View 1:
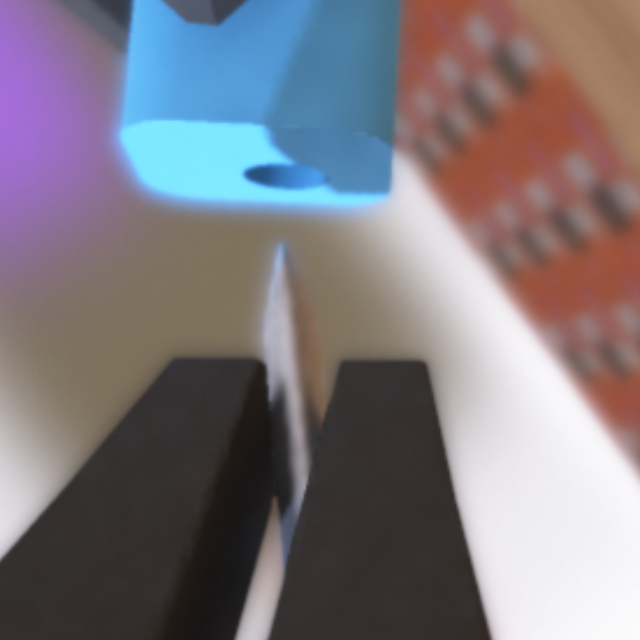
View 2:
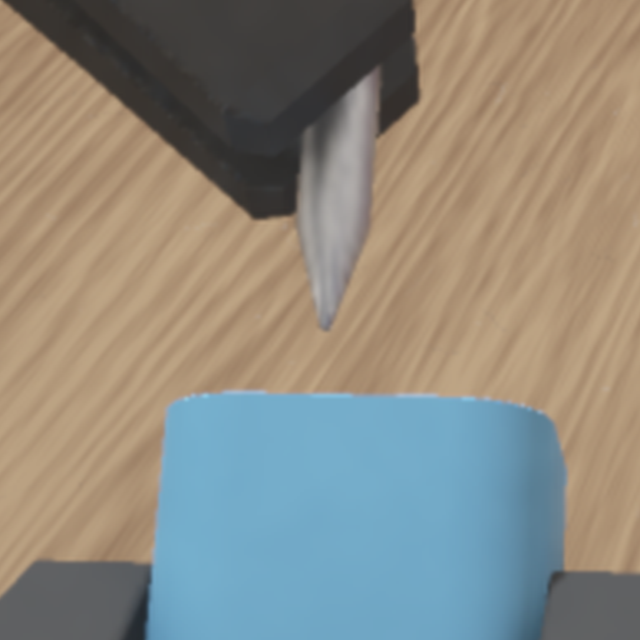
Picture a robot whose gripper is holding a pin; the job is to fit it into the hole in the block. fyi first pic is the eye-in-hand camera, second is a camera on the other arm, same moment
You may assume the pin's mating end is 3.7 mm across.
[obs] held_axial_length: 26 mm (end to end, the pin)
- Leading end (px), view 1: [282, 241]
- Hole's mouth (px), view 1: [285, 177]
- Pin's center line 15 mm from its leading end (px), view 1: [302, 466]
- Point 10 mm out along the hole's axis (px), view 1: [275, 315]
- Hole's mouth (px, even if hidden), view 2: [423, 451]
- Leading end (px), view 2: [325, 328]
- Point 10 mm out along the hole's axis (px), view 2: [435, 251]
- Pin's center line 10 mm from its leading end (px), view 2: [338, 149]
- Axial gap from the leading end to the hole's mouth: 6.1 mm
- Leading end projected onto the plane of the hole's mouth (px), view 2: [316, 451]
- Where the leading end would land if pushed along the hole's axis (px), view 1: [288, 154]
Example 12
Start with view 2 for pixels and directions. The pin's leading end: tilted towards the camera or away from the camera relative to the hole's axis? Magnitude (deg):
Towards, 8.9°
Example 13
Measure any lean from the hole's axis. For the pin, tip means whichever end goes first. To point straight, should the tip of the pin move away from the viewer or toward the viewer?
away
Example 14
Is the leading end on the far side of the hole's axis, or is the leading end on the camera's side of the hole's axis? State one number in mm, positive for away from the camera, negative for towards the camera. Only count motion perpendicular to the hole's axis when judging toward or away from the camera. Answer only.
1.3
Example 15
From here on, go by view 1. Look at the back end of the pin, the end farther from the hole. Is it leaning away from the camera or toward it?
Toward it
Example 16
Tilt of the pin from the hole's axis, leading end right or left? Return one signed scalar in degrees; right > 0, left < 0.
-8.7
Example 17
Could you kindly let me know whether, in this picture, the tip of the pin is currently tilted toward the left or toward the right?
The tip is tilted toward the left.
